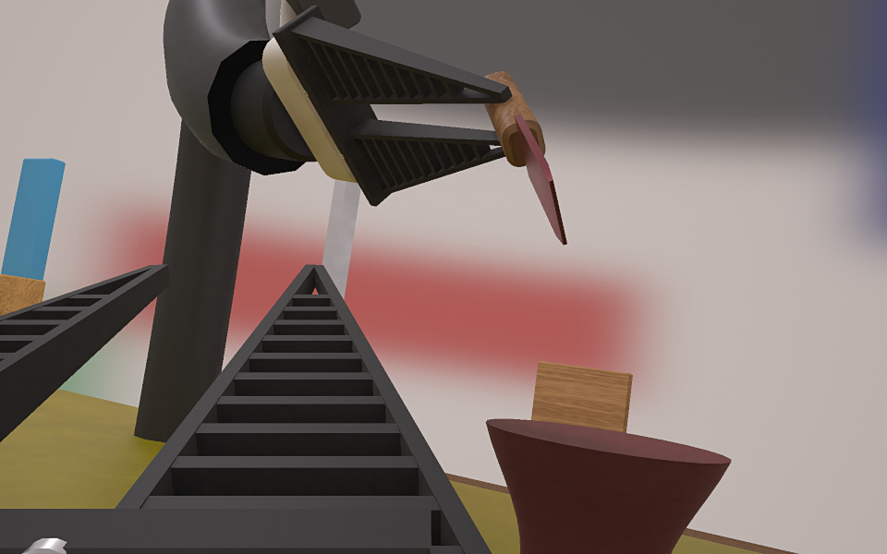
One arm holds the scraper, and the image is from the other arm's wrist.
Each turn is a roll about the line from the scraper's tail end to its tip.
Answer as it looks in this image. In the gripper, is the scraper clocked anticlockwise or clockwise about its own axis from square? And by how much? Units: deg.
8.2° clockwise
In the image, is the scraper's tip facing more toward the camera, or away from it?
Toward
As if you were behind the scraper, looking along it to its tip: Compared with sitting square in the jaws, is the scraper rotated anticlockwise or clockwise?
Anticlockwise
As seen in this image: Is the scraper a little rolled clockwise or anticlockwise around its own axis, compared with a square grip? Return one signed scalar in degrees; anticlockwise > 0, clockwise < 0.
-8.2
